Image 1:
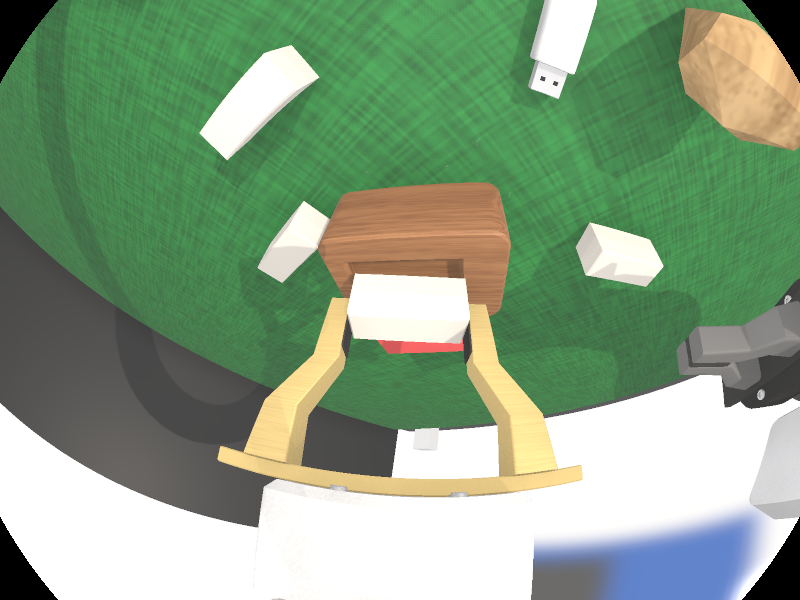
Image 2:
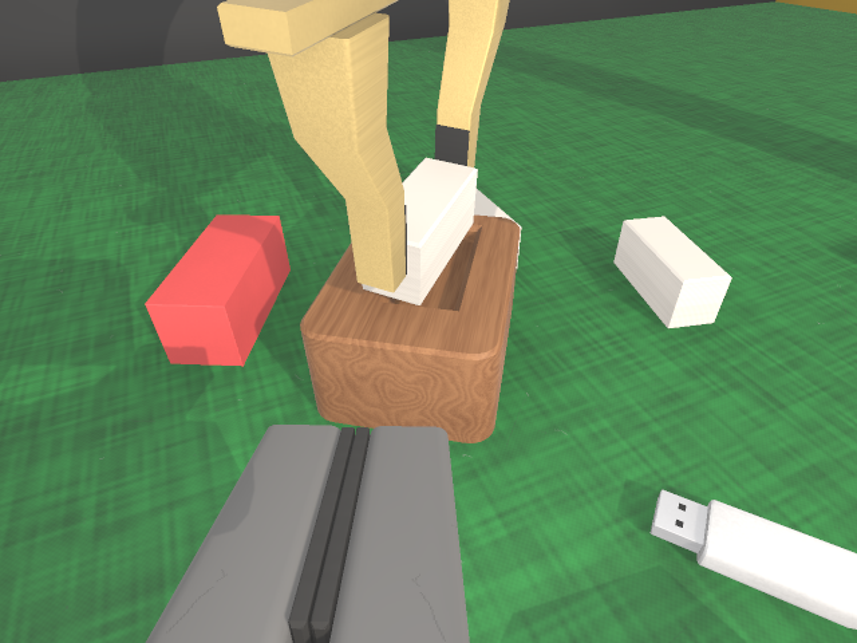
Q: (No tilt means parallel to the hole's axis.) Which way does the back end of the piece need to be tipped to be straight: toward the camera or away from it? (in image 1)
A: The back end needs to be tipped away from the camera.
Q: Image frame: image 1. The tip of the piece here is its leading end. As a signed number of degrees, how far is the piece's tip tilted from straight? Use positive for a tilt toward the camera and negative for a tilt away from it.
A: -4°
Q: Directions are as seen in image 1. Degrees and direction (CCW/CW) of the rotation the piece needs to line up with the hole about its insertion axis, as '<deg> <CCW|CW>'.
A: 11 CCW
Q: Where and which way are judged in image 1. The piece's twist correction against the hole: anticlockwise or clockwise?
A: The twist correction is anticlockwise.
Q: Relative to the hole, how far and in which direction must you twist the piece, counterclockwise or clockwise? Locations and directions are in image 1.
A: Twist it 11° counterclockwise.
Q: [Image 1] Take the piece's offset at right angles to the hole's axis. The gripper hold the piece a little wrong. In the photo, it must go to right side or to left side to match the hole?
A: Left side
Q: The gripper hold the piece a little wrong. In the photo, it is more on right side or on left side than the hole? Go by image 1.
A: Right side
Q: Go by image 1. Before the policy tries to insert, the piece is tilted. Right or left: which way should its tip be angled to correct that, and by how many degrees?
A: Right, 4 degrees
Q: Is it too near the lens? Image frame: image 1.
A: No
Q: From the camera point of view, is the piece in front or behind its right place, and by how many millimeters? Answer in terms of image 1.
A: Behind, 3.7 mm
